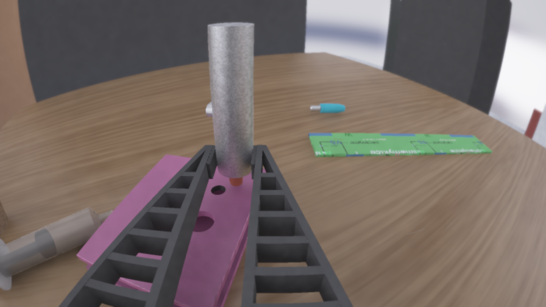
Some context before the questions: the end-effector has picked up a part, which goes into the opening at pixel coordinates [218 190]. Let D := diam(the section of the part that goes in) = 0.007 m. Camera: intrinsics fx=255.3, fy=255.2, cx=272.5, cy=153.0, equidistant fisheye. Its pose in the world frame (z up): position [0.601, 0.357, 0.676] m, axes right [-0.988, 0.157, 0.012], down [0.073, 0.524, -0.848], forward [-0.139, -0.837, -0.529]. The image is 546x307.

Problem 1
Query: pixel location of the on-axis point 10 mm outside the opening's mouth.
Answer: [216, 174]

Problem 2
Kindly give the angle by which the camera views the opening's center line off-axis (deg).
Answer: 51 degrees

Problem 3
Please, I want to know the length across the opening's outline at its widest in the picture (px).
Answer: 15 px

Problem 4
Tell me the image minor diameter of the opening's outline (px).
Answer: 10 px

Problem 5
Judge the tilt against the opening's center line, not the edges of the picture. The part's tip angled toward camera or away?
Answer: away

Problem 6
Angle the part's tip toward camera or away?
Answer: toward

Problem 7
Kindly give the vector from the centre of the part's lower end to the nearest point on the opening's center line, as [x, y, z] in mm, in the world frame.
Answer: [9.8, 2.0, 0.0]

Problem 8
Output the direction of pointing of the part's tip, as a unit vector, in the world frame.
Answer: [0.02, -0.03, -1.00]

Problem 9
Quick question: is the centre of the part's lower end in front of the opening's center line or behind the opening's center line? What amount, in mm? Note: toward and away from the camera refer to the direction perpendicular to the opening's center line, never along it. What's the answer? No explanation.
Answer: Behind, 1.4 mm

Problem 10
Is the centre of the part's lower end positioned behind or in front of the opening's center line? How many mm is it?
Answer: Behind, 1.4 mm

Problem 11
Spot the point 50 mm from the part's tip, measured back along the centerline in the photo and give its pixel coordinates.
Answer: [231, 90]

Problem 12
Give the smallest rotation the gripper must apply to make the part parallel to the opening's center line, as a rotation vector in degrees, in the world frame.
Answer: [2, 1, 0]

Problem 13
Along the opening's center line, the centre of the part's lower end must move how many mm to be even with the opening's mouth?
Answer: 2.7 mm

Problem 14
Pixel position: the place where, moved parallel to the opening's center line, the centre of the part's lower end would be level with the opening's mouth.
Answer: [236, 186]

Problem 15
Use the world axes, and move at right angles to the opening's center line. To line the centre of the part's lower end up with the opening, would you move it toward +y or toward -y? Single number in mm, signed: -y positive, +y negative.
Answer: -2.0

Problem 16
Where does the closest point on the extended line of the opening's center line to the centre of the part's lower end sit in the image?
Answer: [217, 186]

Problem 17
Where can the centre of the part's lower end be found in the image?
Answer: [236, 182]
